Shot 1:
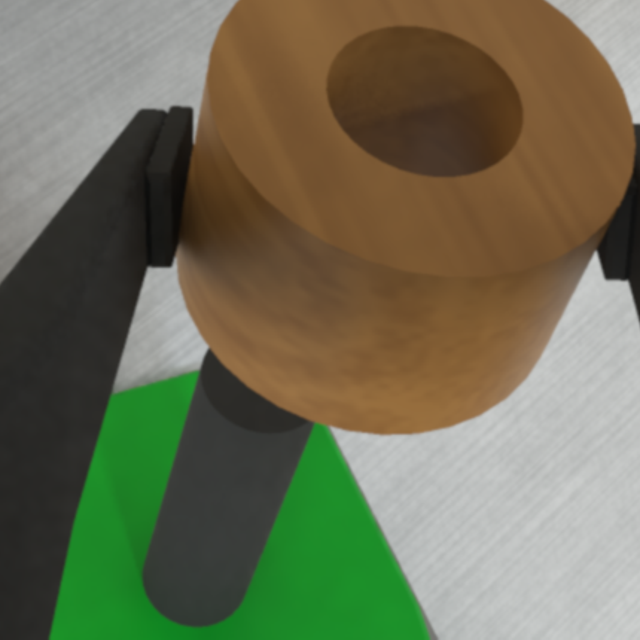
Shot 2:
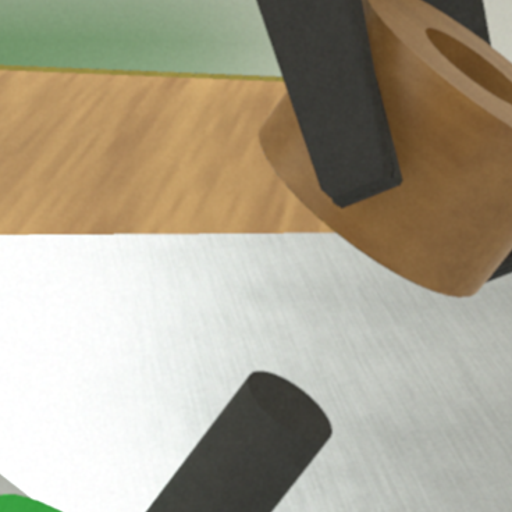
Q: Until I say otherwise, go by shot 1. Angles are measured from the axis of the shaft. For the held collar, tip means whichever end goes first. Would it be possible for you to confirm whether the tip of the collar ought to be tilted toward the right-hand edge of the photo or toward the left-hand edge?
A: It ought to be tilted toward the left-hand edge.
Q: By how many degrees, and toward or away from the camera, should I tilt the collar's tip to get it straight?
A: 2 degrees, toward the camera.
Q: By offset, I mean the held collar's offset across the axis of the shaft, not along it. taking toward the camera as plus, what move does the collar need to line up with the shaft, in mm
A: -3.9 mm
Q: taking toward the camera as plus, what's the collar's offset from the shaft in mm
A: +3.9 mm
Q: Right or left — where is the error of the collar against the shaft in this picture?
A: Right
